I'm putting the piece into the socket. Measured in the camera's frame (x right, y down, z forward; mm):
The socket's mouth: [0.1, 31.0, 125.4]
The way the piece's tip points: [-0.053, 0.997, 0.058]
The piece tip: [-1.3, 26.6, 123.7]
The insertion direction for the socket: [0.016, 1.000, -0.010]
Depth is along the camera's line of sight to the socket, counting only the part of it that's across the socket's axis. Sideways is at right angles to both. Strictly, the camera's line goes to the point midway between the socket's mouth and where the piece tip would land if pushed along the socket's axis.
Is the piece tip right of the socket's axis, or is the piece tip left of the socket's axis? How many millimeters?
Left, 1 mm

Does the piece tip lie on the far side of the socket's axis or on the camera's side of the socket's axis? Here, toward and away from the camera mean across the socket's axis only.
Camera's side

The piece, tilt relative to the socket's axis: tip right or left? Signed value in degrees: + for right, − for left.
-4

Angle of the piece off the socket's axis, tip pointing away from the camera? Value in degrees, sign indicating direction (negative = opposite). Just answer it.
4
